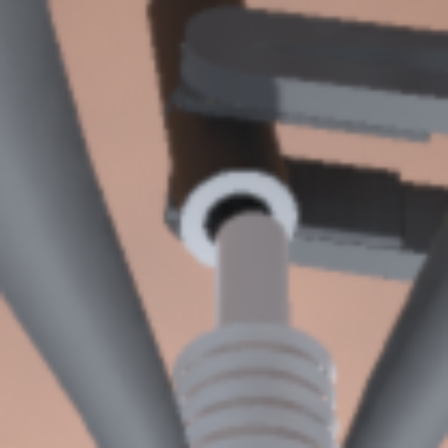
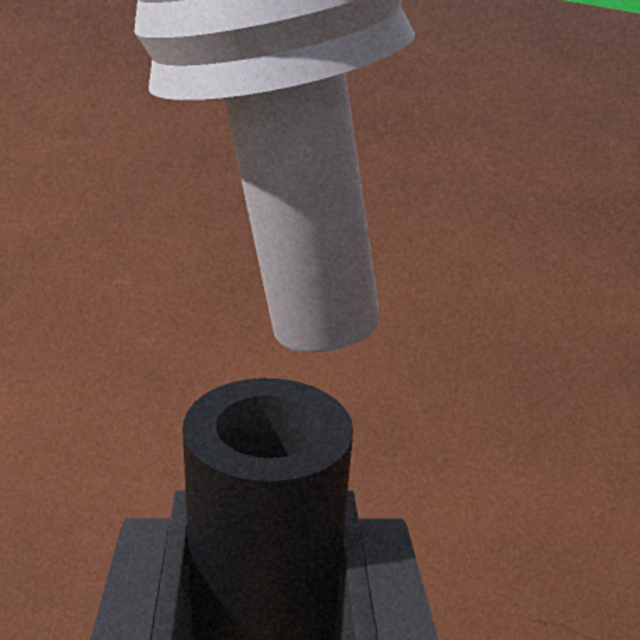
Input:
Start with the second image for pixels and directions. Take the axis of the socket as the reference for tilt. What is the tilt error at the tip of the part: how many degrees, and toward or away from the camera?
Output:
4° toward the camera
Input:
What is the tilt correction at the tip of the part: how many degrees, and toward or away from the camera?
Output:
4° away from the camera
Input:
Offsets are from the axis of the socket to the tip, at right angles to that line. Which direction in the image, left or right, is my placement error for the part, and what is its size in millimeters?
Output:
Right, 4.0 mm
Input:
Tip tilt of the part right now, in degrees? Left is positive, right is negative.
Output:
-12°
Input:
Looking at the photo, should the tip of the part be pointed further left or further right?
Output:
It should be pointed further left.
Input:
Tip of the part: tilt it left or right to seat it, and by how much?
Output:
Left by 12°
